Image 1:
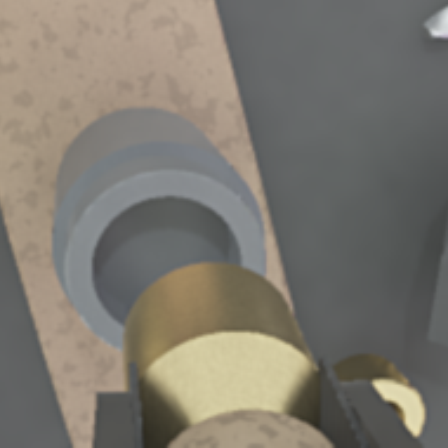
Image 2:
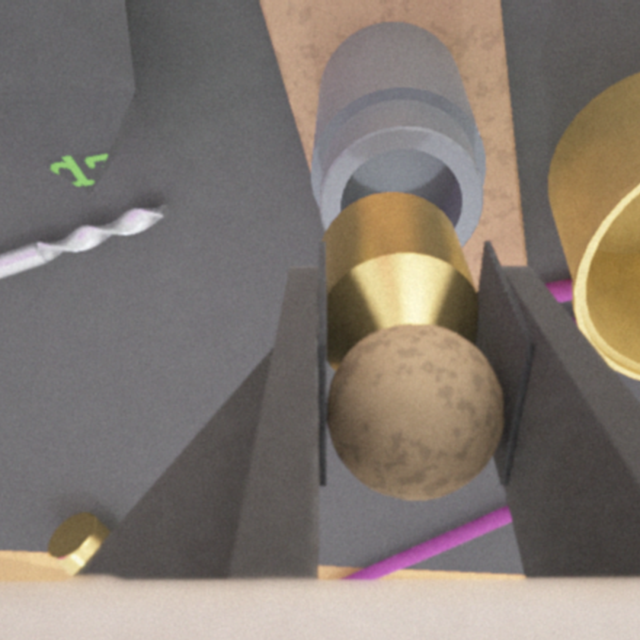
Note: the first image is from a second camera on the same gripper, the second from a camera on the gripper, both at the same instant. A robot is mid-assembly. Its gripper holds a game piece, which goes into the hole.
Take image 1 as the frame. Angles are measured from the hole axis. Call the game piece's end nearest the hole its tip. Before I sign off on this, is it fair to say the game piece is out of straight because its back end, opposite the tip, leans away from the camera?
Yes
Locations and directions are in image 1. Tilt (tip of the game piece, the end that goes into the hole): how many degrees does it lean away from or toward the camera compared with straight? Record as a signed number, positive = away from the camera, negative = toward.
-4.5°
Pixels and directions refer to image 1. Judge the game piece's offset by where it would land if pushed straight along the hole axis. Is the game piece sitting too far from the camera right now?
Yes
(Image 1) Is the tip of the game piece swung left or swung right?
It's swung right.
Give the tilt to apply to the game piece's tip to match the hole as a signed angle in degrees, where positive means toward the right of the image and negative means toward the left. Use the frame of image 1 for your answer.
-3.4°
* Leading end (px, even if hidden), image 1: [208, 339]
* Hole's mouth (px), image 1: [167, 268]
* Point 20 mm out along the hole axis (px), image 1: [183, 316]
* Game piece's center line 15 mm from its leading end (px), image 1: [223, 400]
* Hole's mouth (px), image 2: [401, 207]
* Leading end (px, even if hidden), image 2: [388, 258]
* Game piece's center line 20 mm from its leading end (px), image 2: [401, 333]
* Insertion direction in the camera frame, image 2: [0.02, -0.65, 0.76]
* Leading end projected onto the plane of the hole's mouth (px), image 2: [384, 191]
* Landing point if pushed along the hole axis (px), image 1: [188, 287]
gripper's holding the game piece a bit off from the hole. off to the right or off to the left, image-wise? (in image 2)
to the left
